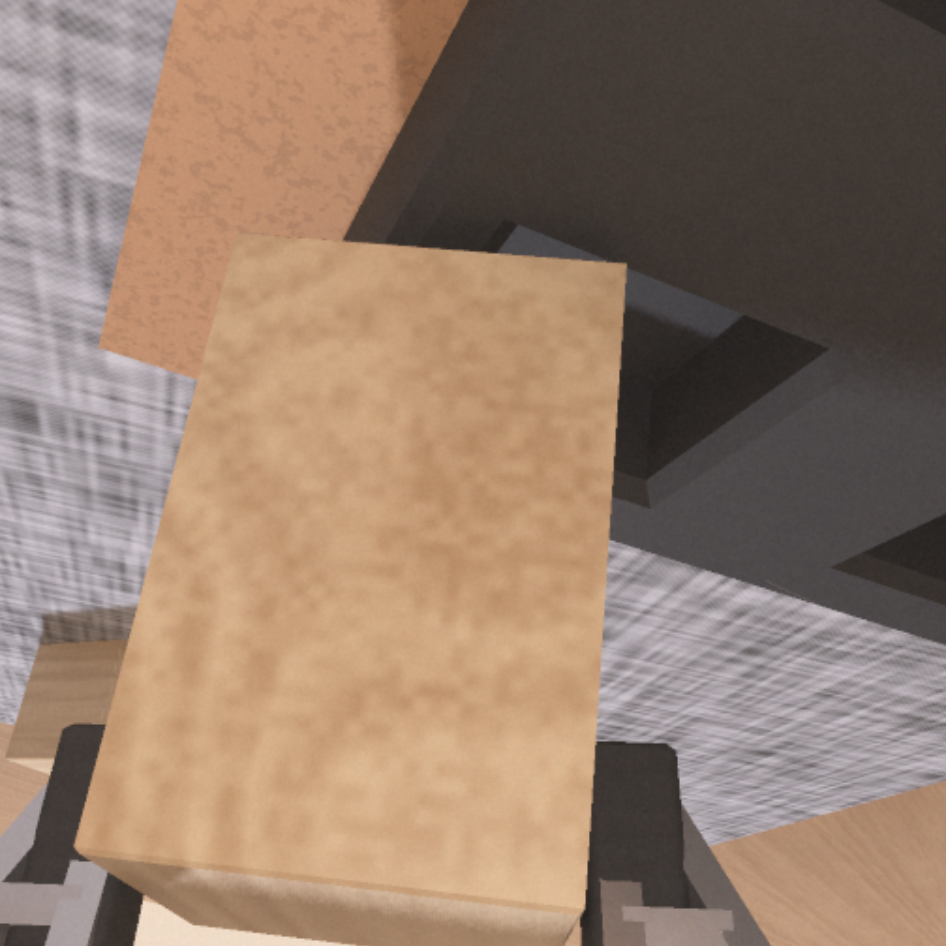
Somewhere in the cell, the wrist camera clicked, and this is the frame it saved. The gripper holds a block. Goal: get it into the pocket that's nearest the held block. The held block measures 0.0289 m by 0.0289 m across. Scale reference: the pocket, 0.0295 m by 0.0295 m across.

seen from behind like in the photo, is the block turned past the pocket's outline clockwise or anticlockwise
anticlockwise
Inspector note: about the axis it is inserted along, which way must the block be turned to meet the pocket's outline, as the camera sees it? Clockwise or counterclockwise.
clockwise
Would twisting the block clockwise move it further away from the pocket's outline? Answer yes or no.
No
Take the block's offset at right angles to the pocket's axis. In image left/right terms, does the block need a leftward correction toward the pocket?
No
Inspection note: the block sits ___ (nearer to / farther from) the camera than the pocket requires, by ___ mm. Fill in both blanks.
Nearer to, 7 mm
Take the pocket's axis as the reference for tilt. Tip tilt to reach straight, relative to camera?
2° toward the camera.
